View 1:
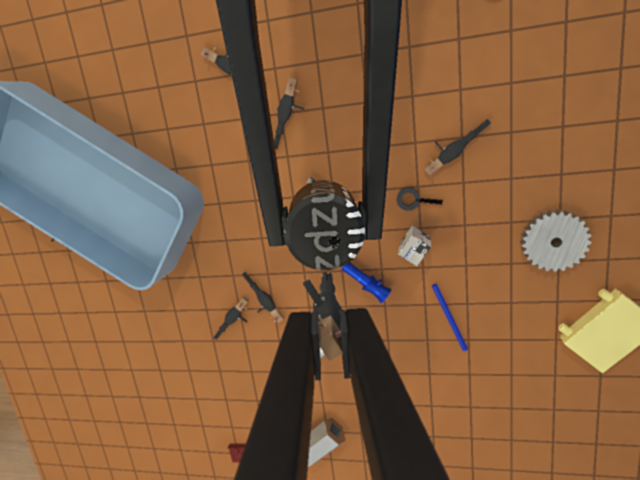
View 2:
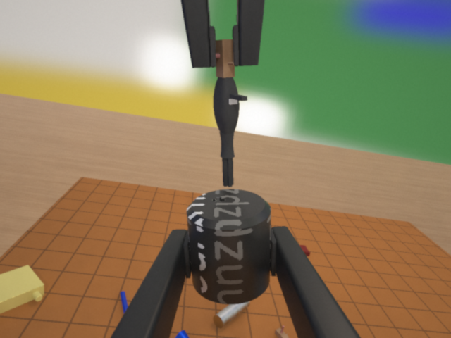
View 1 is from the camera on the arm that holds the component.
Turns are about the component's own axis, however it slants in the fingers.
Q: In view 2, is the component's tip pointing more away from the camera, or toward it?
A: away

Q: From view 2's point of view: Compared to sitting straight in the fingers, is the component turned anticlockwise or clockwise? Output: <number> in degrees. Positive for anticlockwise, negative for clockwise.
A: +26
